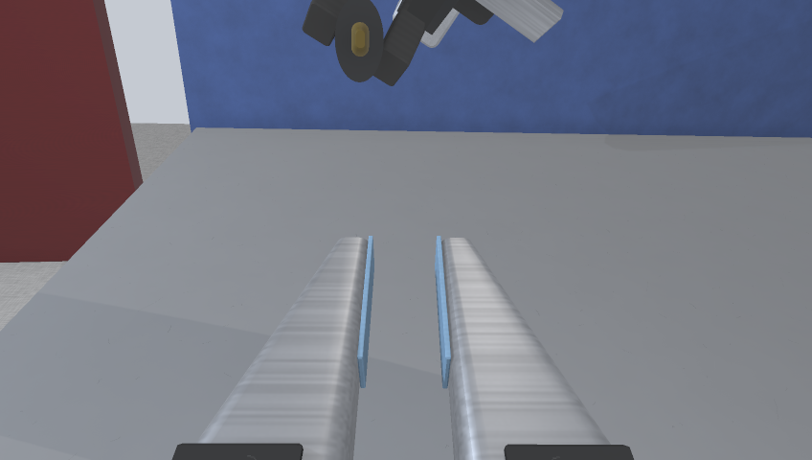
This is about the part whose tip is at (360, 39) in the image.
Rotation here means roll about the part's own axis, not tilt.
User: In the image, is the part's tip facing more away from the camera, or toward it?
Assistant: toward
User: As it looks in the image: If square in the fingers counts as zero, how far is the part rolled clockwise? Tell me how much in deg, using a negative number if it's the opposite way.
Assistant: -29
